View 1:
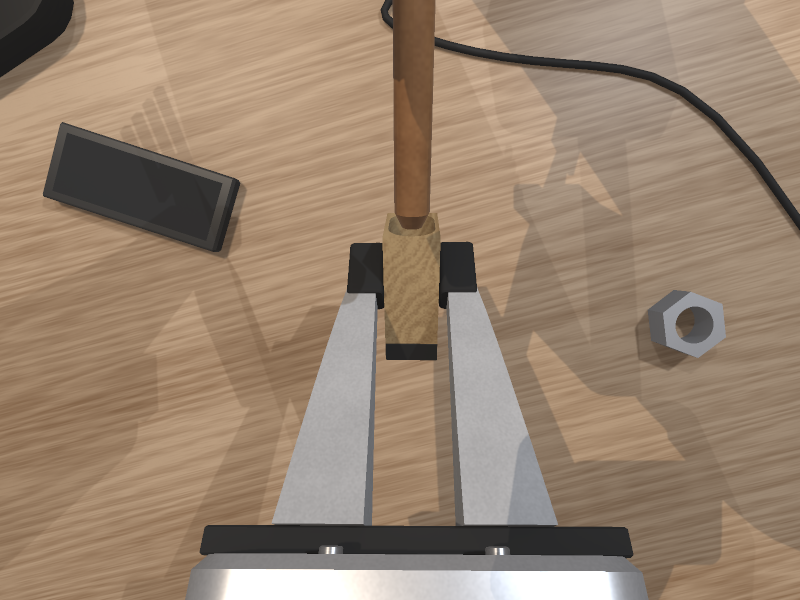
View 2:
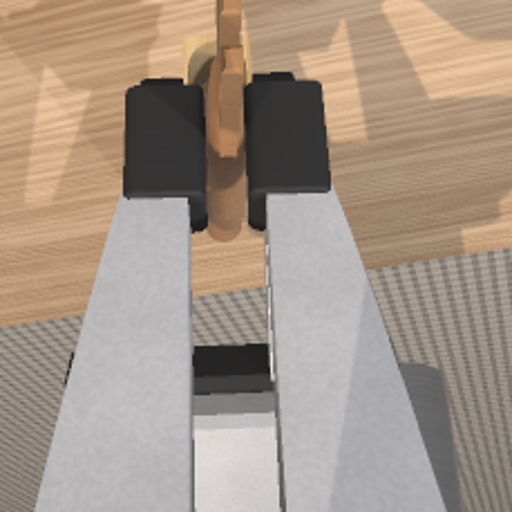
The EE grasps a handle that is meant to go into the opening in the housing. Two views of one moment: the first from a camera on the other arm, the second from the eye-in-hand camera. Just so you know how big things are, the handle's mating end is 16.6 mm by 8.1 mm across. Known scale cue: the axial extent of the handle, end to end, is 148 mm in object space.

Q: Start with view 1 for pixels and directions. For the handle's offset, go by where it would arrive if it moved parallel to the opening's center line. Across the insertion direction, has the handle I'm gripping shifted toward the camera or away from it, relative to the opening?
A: It has shifted toward the camera.

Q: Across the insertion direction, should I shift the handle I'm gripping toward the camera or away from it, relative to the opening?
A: I should shift it away from the camera.
